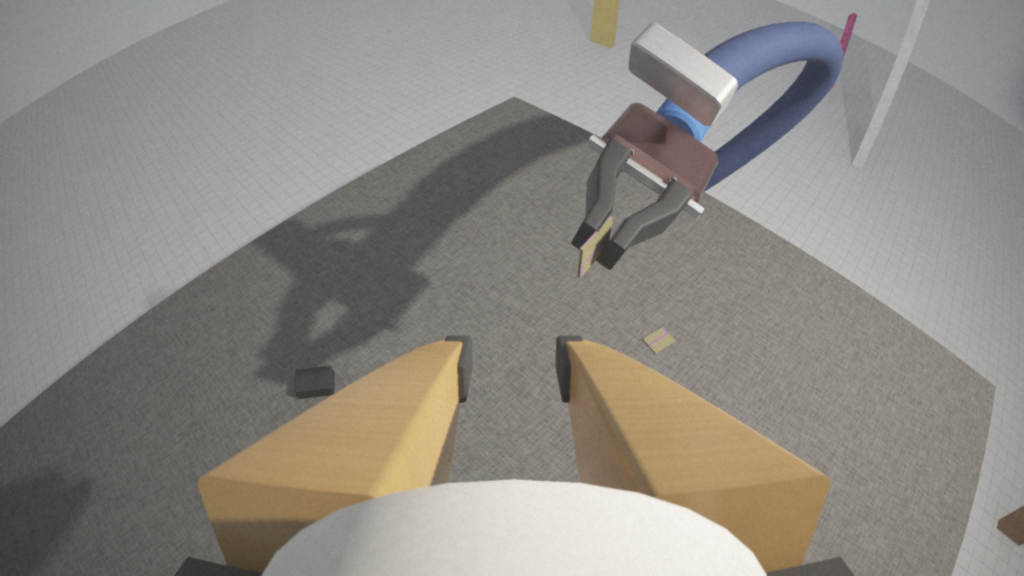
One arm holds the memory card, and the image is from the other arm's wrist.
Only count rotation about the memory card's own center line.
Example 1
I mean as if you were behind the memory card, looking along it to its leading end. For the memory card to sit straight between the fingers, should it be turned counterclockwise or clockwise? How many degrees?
Counterclockwise, 17 deg
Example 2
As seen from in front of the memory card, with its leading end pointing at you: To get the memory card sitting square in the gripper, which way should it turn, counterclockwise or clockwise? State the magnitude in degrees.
Clockwise, 17 deg
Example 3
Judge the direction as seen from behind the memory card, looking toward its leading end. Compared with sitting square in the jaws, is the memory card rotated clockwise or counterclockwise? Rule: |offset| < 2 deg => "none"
Clockwise
